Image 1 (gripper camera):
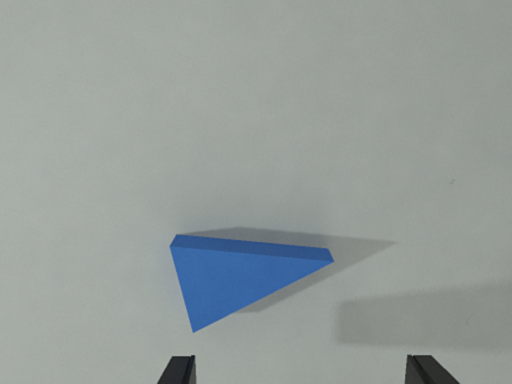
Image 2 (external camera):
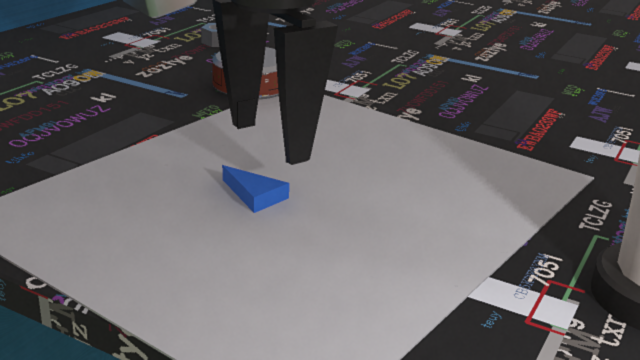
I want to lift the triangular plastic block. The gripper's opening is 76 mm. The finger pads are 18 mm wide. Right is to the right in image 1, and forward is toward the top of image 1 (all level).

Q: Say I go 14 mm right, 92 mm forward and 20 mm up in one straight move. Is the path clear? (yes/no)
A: yes
